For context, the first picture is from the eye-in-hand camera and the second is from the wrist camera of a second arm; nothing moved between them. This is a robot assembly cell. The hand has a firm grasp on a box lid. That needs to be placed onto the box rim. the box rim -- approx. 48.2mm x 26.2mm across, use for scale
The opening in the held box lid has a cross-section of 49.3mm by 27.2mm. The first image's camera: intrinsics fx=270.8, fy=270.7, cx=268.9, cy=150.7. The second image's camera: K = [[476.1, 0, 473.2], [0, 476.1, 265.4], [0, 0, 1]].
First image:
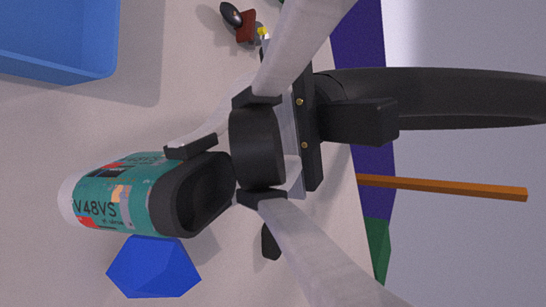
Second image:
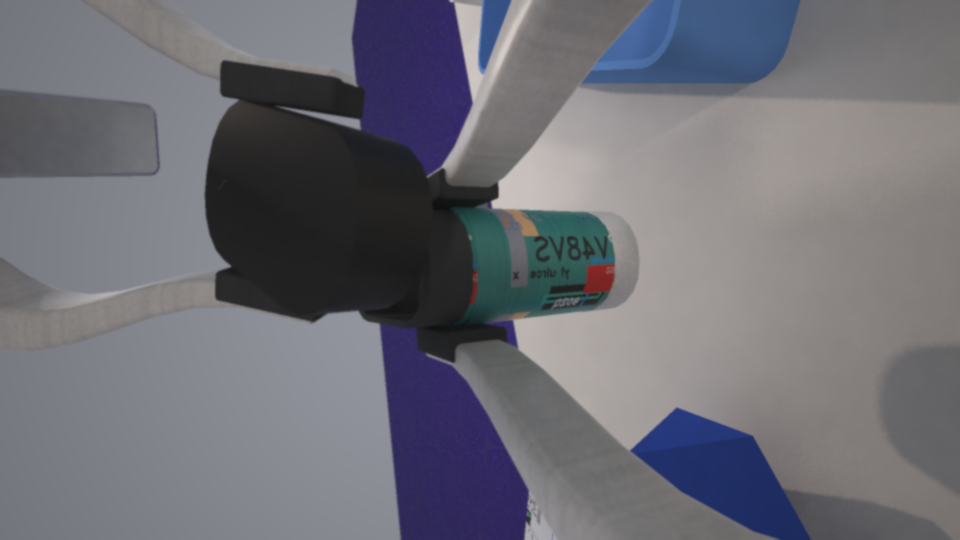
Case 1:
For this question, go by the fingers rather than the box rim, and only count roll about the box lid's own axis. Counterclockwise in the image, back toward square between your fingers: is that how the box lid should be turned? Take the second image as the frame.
Yes

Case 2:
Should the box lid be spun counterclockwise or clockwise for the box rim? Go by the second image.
Counterclockwise

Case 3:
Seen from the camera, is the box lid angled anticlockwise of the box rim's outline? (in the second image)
No

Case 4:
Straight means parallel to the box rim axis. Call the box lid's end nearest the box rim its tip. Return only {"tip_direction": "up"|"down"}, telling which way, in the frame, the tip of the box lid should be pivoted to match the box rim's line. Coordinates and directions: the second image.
{"tip_direction": "up"}

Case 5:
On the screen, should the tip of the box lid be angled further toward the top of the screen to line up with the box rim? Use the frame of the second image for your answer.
Yes

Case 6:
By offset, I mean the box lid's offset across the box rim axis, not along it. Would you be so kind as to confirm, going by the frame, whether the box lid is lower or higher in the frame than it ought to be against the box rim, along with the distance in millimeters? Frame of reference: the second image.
Higher, 13.8 mm

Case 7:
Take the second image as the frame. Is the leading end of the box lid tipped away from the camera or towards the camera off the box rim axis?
away

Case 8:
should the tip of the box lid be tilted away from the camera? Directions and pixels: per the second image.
no

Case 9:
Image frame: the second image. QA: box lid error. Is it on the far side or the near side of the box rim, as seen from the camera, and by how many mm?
Near side, 11.5 mm

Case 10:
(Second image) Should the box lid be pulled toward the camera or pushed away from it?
pushed
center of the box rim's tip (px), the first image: [209, 190]
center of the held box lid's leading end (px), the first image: [245, 152]
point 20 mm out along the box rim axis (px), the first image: [250, 192]
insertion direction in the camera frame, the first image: [-0.92, 0.02, 0.38]
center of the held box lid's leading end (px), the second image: [339, 207]
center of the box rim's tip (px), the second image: [383, 270]
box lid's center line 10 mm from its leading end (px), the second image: [293, 202]
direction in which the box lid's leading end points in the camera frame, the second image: [0.63, 0.00, 0.77]
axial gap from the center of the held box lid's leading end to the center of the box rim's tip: 13.8 mm
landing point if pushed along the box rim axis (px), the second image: [402, 209]
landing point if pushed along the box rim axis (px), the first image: [218, 152]
